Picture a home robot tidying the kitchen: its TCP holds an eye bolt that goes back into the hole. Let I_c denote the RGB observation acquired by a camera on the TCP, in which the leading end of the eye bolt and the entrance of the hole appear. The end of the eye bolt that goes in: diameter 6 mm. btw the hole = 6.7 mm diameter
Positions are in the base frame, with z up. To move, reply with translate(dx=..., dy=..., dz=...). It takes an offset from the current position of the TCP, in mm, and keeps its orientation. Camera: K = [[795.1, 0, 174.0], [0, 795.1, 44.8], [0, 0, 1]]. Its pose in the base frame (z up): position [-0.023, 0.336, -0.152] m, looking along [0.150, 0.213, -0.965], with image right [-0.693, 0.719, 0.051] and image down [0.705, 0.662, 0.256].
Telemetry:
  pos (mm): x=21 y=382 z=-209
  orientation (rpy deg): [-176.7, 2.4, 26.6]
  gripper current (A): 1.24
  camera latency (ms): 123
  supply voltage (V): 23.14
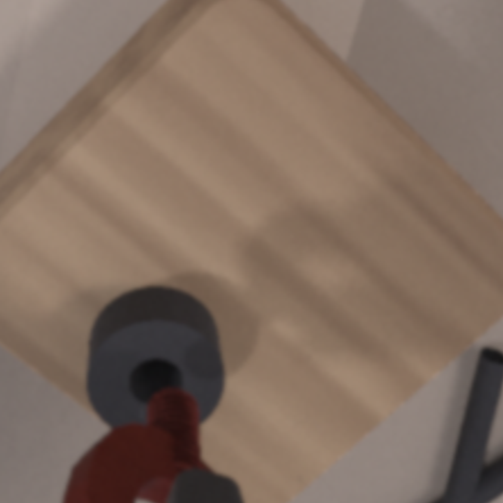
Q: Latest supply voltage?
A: 23.14 V

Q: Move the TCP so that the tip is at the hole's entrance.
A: translate(dx=2, dy=0, dz=-7)
